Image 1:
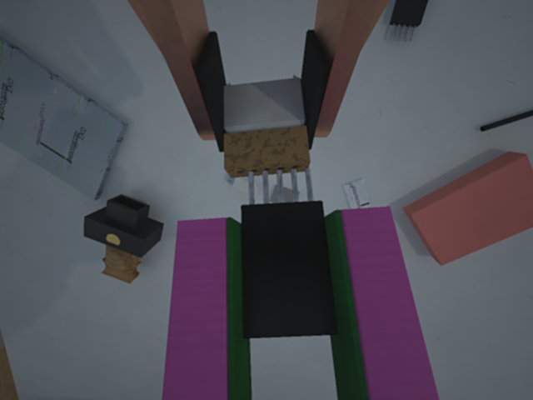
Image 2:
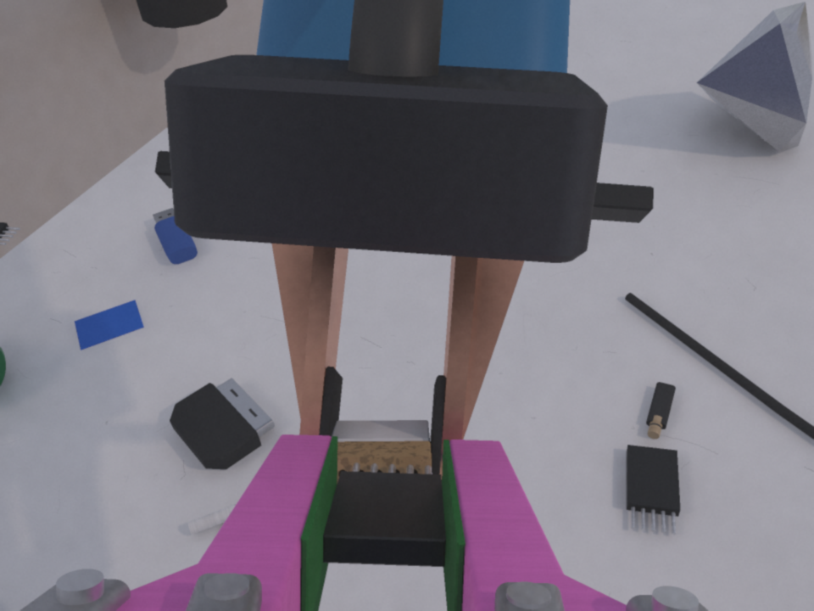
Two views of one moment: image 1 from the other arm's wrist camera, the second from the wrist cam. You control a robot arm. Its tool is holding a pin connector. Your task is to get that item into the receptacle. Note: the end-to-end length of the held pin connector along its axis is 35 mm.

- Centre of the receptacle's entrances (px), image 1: [267, 169]
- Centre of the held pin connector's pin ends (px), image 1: [279, 170]
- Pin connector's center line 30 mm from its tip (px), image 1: [287, 304]
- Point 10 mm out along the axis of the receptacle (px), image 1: [270, 207]
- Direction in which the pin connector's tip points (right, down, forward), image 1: [-0.05, -0.97, 0.24]
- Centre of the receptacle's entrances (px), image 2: [378, 474]
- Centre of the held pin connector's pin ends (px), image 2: [392, 467]
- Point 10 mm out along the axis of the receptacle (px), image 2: [375, 494]
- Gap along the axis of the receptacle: 1.3 mm
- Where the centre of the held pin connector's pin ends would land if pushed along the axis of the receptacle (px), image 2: [392, 465]
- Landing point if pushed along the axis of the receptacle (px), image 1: [278, 166]
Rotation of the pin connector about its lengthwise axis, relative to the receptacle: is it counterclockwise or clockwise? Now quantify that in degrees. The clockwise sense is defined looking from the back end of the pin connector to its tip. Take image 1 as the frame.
Clockwise, 2 degrees
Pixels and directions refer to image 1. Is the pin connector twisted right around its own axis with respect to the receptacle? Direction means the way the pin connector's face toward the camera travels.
Yes
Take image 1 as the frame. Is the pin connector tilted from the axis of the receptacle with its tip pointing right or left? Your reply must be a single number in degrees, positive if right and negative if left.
1
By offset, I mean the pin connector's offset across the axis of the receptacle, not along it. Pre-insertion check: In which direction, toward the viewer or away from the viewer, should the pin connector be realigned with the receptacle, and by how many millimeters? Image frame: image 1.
Away from the viewer, 2.0 mm
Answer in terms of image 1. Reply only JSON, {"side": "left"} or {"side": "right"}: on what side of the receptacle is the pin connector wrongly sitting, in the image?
{"side": "right"}
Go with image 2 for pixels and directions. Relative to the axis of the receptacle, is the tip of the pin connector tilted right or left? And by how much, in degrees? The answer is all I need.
Right, 1 degree
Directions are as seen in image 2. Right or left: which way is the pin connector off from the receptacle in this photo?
It's off to the right.
